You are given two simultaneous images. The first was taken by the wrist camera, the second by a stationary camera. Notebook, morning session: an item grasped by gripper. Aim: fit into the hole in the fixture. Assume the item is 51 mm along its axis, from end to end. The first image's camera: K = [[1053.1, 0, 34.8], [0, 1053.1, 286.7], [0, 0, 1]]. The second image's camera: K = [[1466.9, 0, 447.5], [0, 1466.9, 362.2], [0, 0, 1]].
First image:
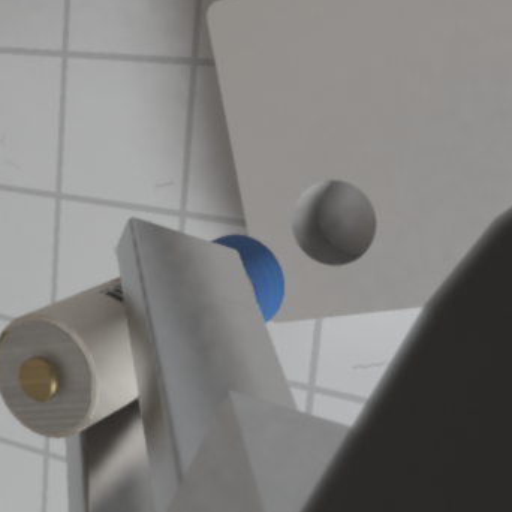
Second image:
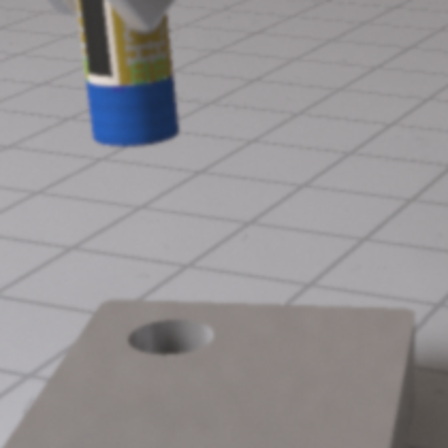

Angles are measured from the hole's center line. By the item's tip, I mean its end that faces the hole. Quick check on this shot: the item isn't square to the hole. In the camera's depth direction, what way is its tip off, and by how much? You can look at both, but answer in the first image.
Toward the camera, 2°

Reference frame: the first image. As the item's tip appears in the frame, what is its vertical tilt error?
Tip tilted up

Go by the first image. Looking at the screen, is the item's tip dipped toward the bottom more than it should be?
No

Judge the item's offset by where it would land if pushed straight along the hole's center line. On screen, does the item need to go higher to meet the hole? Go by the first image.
Yes

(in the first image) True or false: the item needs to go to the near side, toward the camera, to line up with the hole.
True

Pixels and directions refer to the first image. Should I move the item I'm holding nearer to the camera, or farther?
I should move it nearer.

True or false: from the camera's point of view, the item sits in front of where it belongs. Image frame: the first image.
False
